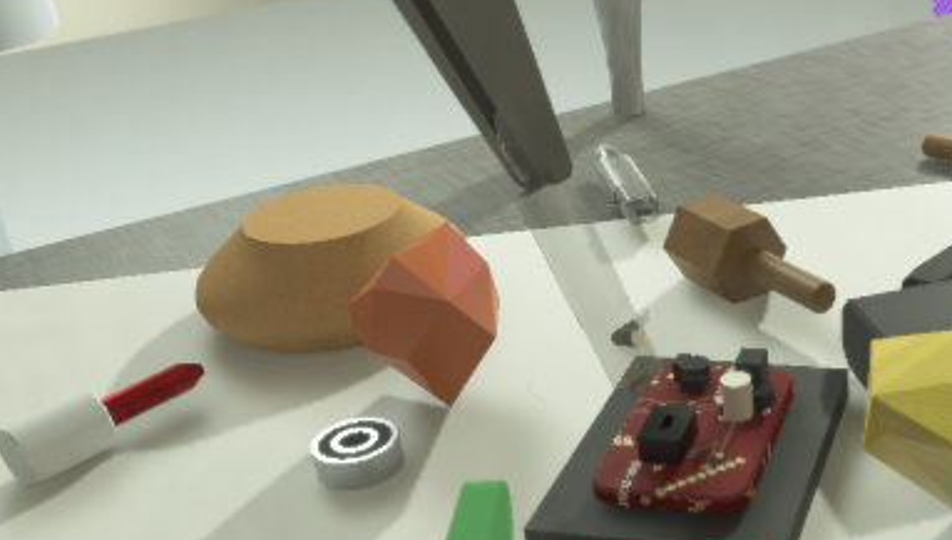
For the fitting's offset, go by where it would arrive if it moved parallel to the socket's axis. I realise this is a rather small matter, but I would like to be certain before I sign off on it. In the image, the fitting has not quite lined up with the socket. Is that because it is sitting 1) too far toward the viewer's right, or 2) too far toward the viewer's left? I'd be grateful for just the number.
2

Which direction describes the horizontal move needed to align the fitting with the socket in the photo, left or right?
Right

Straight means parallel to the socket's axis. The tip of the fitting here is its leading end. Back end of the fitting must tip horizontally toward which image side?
Right

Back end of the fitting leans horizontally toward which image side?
Left

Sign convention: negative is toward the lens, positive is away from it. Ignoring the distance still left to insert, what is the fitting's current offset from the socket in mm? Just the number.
9.3

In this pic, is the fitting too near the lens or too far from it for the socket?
Too far

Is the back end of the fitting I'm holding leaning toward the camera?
No.

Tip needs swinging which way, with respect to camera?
Away from the camera.

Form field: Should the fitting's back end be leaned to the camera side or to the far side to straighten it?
The back end should be leaned 7.3° to the camera side.
